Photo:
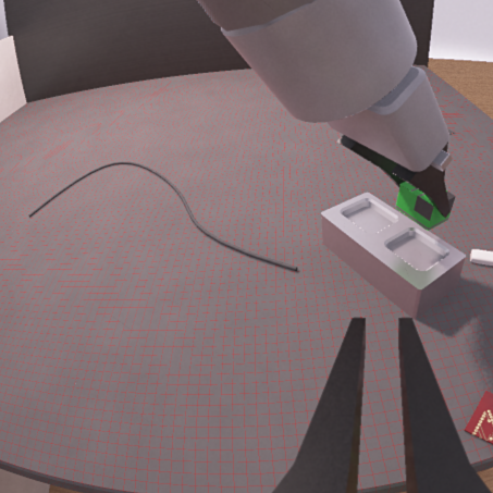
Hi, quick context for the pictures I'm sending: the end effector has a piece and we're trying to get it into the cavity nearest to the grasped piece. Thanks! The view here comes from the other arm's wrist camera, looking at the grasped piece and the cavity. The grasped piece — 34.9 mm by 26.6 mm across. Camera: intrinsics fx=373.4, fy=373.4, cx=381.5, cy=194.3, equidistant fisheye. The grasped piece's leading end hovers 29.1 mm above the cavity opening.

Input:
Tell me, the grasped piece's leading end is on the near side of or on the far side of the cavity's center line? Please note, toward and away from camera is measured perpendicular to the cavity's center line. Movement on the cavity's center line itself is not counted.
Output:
Far side
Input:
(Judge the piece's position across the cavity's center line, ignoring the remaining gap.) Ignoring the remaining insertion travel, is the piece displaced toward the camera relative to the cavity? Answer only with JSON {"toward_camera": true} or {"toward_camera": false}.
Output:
{"toward_camera": false}
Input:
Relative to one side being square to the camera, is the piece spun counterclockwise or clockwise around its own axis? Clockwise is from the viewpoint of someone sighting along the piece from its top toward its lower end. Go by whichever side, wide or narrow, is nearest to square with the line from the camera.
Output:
Clockwise
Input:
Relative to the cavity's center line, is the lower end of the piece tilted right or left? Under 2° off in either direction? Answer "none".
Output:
Left
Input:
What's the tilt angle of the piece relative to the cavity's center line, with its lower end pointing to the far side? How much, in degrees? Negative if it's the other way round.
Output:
-1
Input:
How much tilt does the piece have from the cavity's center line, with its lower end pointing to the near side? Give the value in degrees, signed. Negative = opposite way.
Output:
1
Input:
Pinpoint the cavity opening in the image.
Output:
(416, 247)
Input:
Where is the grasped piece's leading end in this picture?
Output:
(421, 213)
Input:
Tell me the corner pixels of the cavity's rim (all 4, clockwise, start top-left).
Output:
(383, 243), (412, 227), (449, 251), (422, 271)
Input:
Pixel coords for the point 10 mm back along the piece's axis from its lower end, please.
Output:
(424, 203)
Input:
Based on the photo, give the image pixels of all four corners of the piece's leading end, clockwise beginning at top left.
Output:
(394, 207), (416, 197), (449, 219), (427, 231)
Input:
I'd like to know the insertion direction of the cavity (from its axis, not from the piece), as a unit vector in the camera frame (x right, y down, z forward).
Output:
[-0.06, 0.84, 0.54]
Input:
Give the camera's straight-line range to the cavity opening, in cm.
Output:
30.3 cm
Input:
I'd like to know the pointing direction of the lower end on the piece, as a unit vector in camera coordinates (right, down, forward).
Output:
[-0.15, 0.83, 0.54]
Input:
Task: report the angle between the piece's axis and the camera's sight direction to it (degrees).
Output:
56
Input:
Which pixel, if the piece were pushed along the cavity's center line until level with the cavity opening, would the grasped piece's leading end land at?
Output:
(417, 242)
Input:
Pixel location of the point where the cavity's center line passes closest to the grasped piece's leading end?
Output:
(421, 219)
